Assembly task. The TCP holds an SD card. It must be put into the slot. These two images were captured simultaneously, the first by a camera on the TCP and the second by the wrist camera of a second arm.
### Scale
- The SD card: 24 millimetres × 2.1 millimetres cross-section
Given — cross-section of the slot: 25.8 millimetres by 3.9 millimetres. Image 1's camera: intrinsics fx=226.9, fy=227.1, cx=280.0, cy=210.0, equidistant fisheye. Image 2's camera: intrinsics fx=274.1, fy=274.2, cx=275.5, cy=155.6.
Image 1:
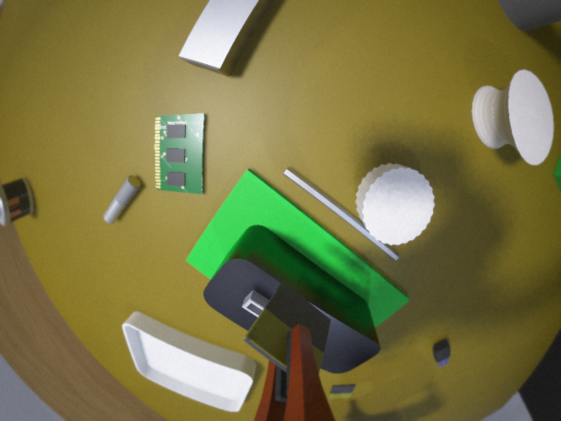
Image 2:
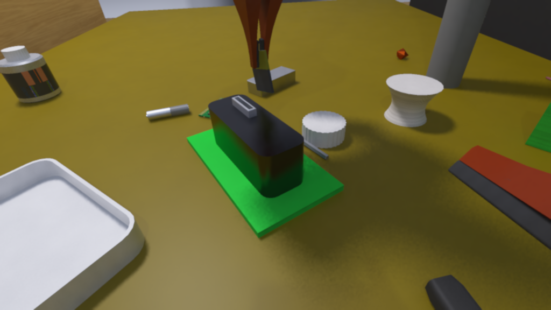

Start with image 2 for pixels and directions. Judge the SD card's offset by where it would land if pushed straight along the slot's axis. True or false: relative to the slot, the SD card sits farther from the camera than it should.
True

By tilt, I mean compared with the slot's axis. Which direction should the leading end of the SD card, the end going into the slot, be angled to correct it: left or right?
left

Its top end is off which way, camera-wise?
Away from the camera.

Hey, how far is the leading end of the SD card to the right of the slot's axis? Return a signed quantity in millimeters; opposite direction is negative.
+18

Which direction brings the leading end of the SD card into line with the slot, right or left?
left

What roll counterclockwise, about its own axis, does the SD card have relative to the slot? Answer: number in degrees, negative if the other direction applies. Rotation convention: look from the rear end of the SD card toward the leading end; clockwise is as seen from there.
+1.4
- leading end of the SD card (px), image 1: [305, 302]
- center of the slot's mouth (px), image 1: [273, 320]
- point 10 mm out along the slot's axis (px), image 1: [269, 337]
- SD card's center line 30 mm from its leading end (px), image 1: [282, 360]
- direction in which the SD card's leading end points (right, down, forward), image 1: [0.30, -0.19, 0.94]
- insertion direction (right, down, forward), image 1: [0.11, -0.31, 0.94]
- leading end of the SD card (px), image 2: [265, 91]
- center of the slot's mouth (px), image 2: [243, 102]
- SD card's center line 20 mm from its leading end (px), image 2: [260, 66]
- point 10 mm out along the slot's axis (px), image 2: [241, 91]
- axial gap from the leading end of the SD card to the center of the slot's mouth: 4 mm
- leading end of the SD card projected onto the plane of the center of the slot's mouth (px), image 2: [265, 96]
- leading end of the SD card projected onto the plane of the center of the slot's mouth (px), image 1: [306, 295]

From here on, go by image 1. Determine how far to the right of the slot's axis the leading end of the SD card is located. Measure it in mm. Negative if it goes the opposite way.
+12

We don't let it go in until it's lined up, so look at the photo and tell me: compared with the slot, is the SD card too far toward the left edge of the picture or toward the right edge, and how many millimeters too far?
Toward the right edge, 12 mm
